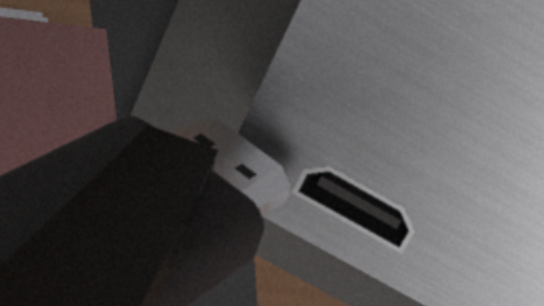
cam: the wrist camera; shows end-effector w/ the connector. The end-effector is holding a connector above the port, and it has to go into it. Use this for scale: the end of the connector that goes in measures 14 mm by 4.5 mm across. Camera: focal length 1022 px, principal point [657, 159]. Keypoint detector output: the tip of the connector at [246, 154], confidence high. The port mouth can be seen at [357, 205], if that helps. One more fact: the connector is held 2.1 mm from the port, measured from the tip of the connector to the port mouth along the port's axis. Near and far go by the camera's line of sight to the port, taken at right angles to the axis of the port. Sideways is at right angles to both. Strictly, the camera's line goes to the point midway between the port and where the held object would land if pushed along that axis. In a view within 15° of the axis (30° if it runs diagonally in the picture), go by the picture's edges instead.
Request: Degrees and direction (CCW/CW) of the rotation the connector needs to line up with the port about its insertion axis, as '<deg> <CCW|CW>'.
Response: 2 CW
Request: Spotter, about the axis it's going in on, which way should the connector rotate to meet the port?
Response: Clockwise
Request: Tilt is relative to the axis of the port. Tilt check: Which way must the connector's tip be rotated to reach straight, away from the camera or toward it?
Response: The tip must be rotated 15° away from the camera.
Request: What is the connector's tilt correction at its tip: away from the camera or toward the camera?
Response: The tip needs 15° away from the camera.
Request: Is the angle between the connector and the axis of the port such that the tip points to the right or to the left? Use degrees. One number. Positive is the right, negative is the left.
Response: +10
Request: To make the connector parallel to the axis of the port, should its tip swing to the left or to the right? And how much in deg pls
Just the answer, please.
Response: left, 10 degrees
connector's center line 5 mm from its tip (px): [216, 172]
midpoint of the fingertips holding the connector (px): [169, 197]
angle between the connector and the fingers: 24 degrees
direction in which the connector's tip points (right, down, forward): [0.37, -0.42, 0.83]
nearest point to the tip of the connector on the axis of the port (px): [351, 213]
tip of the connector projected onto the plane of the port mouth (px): [254, 147]
